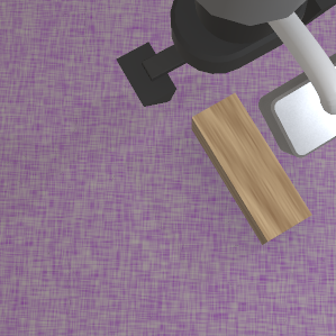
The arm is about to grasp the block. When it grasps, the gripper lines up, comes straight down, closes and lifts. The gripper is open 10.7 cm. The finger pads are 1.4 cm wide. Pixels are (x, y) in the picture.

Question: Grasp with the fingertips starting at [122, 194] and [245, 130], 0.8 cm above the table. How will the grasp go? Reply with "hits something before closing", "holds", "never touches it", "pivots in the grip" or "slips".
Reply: hits something before closing
